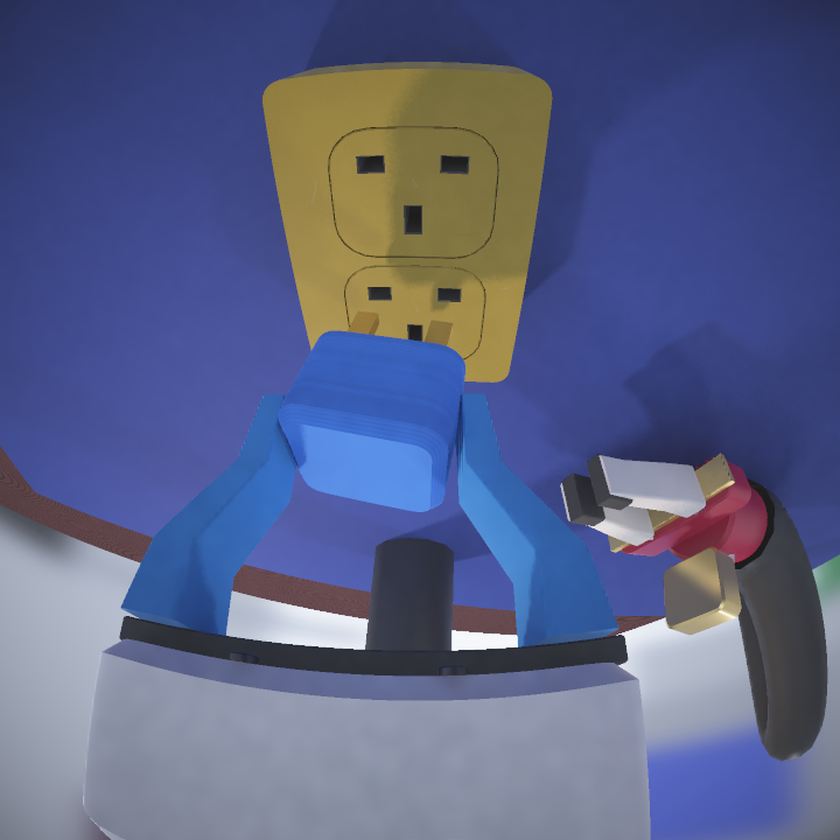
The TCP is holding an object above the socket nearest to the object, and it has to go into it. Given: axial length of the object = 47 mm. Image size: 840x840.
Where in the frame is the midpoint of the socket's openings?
(414, 317)
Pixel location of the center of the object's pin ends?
(405, 345)
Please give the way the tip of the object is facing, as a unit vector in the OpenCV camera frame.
[0.21, -0.76, 0.61]
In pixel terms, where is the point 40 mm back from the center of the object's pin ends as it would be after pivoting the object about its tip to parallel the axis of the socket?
(393, 452)
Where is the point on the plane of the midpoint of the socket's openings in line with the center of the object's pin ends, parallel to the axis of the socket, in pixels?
(409, 318)
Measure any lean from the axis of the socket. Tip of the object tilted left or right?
Right
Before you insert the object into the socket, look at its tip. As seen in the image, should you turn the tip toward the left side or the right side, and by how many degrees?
The left side, 9 degrees
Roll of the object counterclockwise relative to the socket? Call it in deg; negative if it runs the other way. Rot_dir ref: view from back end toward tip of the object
0
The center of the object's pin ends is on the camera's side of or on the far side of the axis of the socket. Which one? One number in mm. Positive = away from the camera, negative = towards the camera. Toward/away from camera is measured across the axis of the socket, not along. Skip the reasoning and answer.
0.4
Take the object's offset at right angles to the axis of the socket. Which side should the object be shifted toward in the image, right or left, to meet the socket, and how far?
Right, 1.9 mm
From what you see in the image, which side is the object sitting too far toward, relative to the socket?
The left
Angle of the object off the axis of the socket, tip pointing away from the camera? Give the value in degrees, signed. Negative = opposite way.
-1
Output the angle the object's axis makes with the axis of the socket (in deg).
9°
